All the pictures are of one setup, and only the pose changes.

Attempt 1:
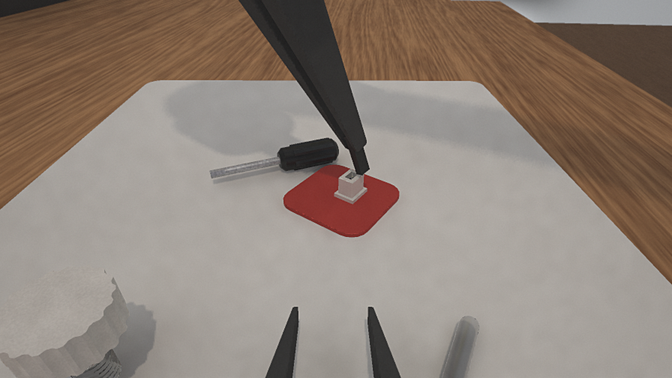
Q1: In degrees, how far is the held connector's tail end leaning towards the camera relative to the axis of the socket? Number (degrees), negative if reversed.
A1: -3

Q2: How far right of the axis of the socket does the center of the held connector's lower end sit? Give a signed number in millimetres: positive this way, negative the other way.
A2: 7.7

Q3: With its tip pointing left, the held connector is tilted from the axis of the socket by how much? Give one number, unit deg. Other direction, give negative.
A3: -18
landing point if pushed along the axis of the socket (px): (363, 175)
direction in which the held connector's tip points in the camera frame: [0.29, 0.82, 0.49]
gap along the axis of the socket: 3.1 mm

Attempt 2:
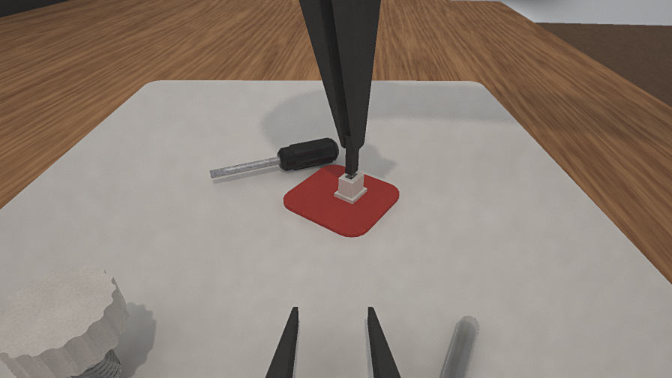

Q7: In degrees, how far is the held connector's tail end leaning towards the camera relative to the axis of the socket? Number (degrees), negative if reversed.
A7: 0

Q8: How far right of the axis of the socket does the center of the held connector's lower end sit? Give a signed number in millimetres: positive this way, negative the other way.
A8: 0.0

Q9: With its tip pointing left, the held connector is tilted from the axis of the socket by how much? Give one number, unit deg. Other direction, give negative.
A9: 0
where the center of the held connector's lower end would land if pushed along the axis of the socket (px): (351, 175)
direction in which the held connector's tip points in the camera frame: [0.00, 0.82, 0.58]
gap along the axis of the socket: 2.8 mm
